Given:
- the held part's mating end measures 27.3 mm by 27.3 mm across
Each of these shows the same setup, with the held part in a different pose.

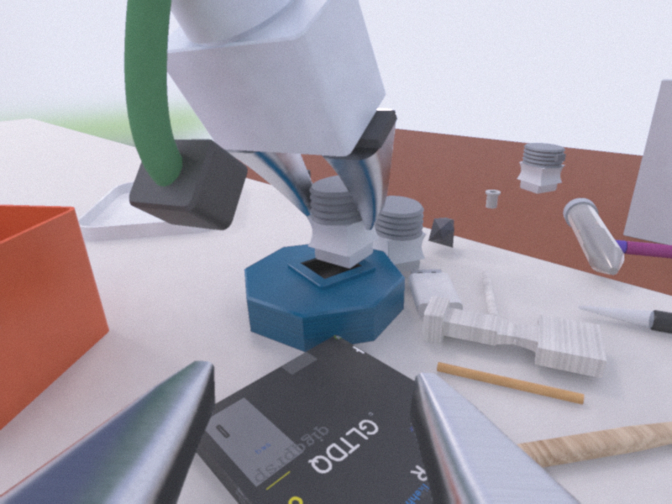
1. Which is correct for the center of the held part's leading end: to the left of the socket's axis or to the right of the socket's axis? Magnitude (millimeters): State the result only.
Right, 9.1 mm
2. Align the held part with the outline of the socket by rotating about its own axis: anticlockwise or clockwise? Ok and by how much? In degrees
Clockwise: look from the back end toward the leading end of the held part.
Clockwise, 19°
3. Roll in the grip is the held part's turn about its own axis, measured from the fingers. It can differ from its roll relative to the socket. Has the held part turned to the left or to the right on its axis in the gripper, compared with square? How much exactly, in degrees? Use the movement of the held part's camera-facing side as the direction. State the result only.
Left, 3°
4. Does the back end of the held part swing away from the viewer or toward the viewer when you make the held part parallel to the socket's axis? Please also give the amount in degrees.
0°
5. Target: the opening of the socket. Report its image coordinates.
(330, 264)
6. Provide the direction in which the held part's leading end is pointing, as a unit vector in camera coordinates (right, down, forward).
[0.03, 0.91, 0.41]

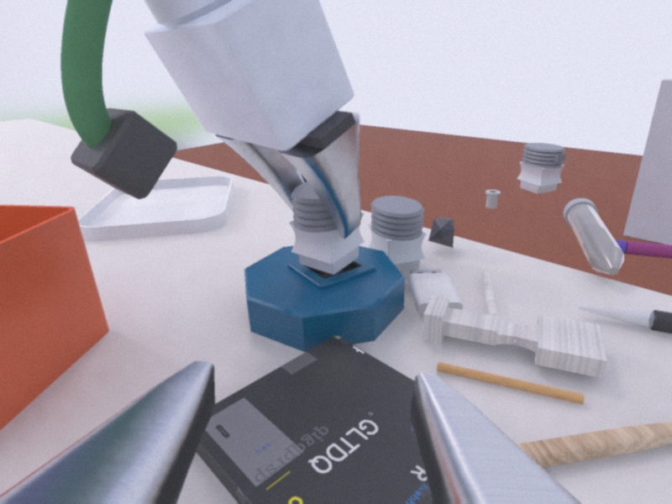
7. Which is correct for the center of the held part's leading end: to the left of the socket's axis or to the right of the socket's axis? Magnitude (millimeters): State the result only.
Left, 0.9 mm
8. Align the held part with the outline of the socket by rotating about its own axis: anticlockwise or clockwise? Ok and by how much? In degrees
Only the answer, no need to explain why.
Clockwise, 19°
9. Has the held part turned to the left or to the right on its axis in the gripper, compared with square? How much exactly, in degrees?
Right, 15°
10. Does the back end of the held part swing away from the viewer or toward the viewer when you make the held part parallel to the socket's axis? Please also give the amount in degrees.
Away, 2°
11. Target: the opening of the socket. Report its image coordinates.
(330, 264)
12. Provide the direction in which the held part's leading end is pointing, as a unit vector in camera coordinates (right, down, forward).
[0.04, 0.89, 0.44]

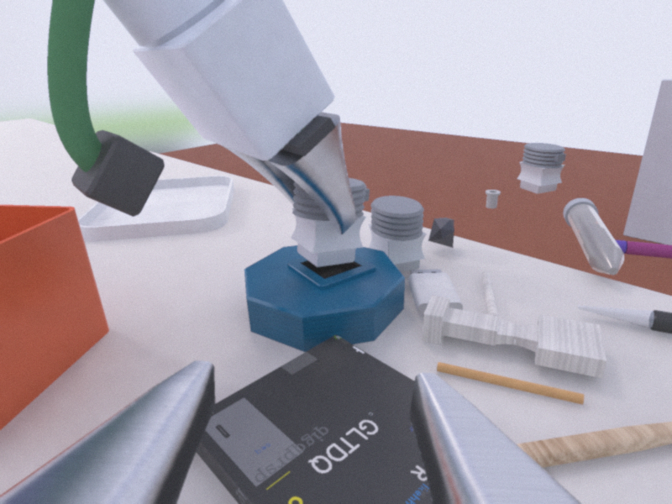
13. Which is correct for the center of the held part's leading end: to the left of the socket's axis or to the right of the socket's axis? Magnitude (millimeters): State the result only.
Left, 3.3 mm
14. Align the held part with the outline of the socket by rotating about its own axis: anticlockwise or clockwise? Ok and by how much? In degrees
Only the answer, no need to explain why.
Anticlockwise, 5°
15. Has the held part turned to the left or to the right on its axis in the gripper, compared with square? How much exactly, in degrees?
Left, 5°
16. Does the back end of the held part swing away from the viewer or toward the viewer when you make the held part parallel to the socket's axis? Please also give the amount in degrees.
Toward, 4°
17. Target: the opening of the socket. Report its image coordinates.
(330, 264)
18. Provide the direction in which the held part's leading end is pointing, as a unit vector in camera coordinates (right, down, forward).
[-0.08, 0.94, 0.33]

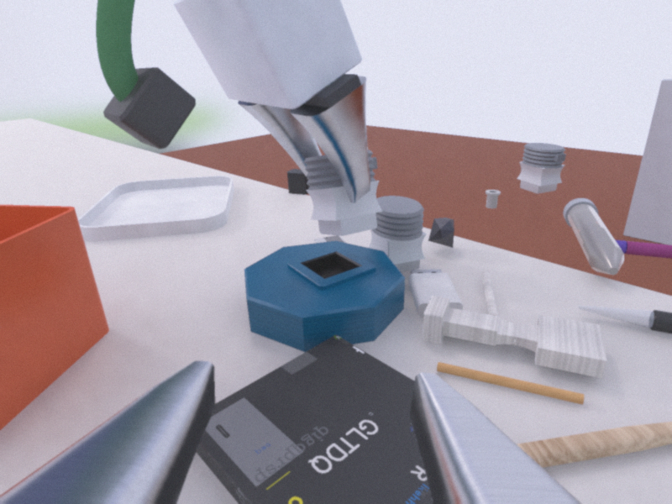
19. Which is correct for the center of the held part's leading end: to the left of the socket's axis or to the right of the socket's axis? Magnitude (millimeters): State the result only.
Right, 12.0 mm
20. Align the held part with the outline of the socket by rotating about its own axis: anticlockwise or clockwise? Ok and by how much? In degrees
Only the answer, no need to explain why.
Anticlockwise, 1°
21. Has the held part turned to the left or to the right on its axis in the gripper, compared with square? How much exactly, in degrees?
0°
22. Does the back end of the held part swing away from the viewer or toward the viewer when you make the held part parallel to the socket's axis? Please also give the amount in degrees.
Toward, 14°
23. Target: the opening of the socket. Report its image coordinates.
(330, 264)
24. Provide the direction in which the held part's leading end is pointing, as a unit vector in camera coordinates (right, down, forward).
[0.13, 0.98, 0.18]

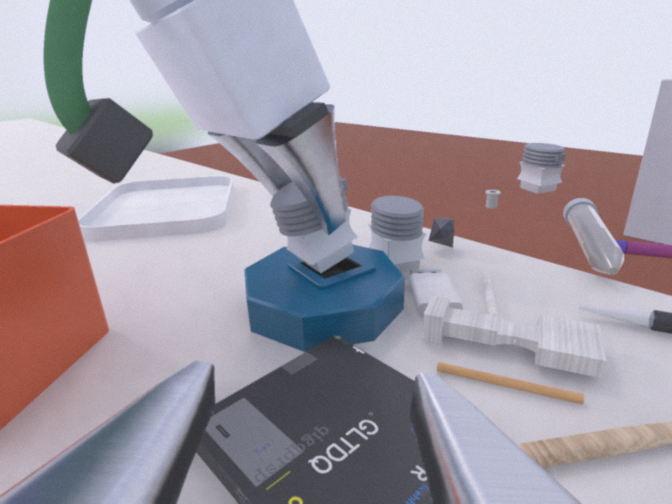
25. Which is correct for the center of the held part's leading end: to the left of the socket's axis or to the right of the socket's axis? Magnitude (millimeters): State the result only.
Left, 3.0 mm
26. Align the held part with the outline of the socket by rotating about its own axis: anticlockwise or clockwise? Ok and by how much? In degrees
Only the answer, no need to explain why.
0°
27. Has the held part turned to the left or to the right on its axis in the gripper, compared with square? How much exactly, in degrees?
Left, 1°
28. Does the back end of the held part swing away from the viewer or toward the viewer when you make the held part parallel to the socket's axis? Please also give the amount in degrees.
Away, 8°
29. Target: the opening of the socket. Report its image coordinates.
(330, 264)
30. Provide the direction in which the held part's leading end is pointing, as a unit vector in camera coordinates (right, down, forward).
[0.23, 0.81, 0.53]

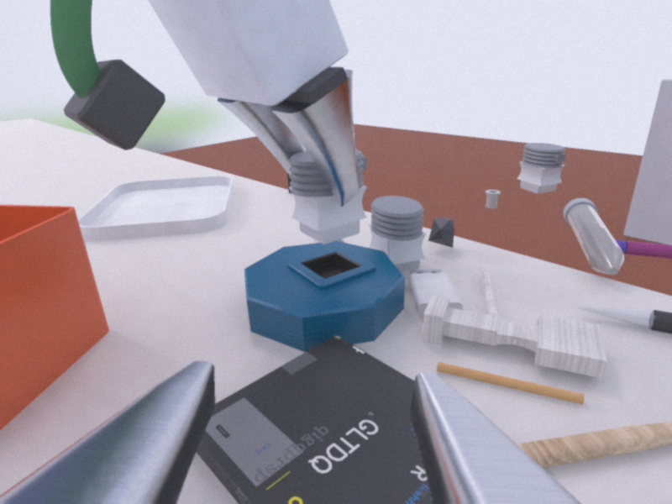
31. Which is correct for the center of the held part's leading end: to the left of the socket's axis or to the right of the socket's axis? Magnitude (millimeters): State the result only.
0.0 mm
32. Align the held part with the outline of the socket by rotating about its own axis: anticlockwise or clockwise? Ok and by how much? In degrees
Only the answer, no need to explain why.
0°
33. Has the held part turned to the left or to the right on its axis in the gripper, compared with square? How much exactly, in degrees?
0°
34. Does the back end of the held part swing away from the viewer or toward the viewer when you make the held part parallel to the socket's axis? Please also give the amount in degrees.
0°
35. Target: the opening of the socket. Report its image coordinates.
(330, 264)
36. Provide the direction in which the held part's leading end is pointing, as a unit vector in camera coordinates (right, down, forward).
[0.03, 0.91, 0.41]

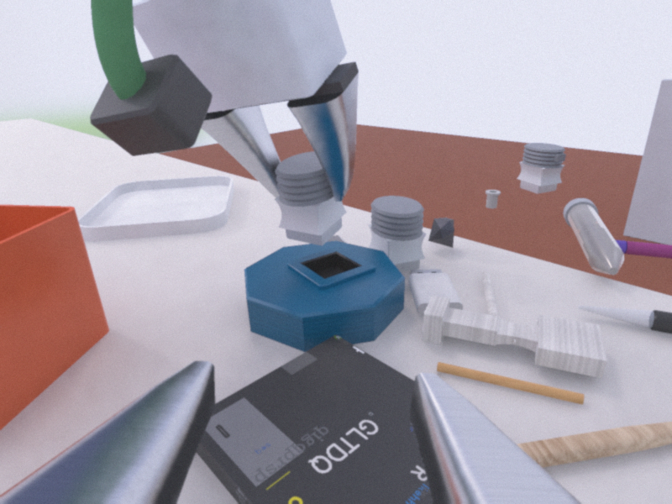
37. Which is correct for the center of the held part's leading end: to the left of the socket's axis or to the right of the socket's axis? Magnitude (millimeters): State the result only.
Left, 9.5 mm
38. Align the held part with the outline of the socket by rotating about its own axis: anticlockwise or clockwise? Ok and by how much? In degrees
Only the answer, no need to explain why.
Clockwise, 27°
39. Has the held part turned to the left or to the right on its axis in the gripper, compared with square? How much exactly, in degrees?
Left, 1°
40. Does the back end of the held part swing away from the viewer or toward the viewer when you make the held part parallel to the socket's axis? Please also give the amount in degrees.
Away, 6°
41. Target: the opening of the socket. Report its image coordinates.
(330, 264)
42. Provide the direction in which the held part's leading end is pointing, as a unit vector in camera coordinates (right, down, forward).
[0.07, 0.87, 0.50]

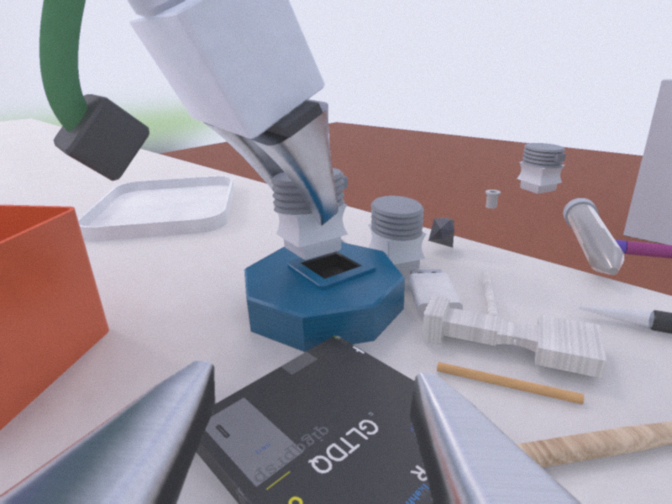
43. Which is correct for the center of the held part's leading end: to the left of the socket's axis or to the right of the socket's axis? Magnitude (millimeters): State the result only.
Left, 11.5 mm
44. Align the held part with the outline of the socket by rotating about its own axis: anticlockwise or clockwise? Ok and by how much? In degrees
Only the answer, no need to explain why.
Anticlockwise, 2°
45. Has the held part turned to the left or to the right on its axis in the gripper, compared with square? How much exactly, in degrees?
Left, 2°
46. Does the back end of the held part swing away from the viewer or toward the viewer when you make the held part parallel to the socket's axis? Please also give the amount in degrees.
Toward, 2°
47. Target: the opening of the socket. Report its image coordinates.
(330, 264)
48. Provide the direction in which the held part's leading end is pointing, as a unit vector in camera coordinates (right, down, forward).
[0.04, 0.92, 0.38]
